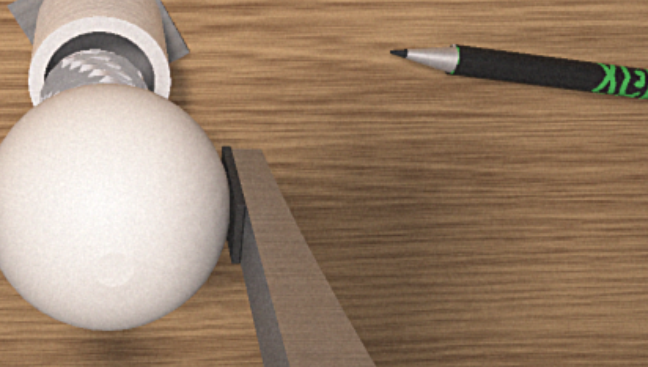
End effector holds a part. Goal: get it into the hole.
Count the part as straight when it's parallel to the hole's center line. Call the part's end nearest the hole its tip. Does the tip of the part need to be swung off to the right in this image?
Yes.
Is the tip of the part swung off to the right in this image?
No.
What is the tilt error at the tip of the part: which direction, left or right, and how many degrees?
Left, 3°
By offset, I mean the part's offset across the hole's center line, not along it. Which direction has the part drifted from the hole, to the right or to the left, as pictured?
It has drifted to the left.
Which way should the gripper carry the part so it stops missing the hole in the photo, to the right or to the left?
It should carry it to the right.
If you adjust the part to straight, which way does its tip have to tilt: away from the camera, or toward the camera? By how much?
Toward the camera, 6 degrees
